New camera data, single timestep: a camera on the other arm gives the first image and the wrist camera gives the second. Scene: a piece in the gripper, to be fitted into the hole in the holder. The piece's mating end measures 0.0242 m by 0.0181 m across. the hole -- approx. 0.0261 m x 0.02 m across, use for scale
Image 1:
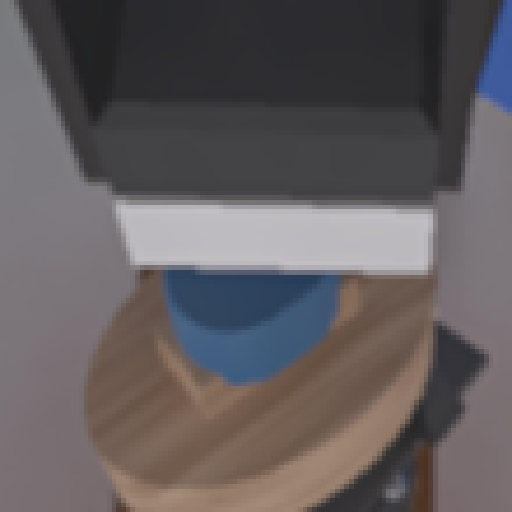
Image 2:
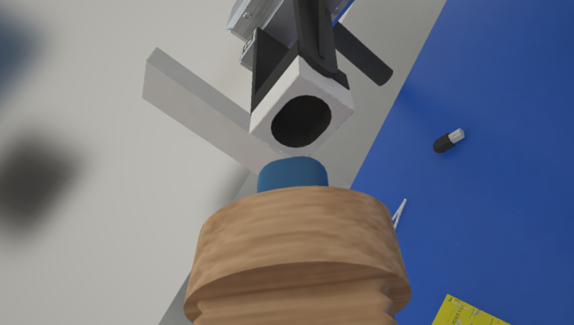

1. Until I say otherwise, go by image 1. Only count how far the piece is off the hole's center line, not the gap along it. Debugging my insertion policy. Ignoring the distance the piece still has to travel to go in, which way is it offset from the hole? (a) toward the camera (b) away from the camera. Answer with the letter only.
b
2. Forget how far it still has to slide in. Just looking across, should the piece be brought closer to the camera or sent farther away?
closer
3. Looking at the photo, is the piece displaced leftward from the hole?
Yes
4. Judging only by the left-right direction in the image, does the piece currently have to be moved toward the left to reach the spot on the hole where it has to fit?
No
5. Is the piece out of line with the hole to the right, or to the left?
left
